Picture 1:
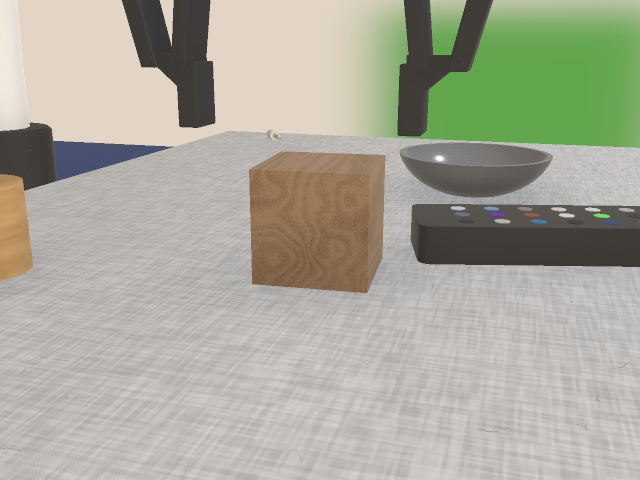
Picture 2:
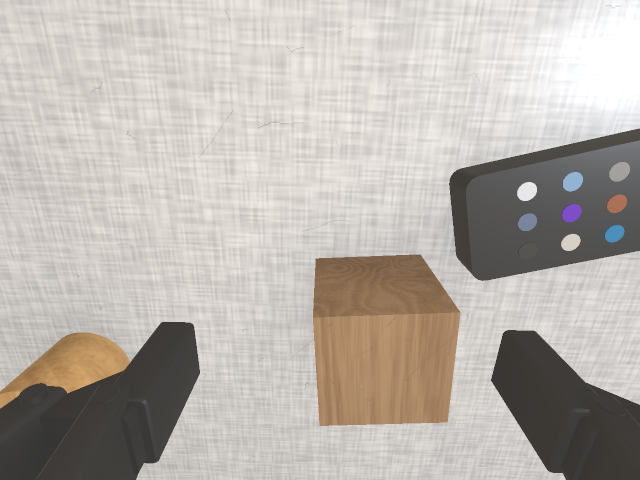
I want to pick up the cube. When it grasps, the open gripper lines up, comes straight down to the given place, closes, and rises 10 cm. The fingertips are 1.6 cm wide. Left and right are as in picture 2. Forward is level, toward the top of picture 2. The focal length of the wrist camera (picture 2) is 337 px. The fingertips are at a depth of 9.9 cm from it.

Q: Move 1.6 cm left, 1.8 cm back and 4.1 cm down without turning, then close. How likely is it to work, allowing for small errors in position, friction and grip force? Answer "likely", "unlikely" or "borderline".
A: unlikely

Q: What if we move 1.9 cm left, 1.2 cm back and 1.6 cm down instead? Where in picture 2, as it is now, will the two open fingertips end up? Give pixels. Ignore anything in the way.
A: (165, 346) and (415, 352)
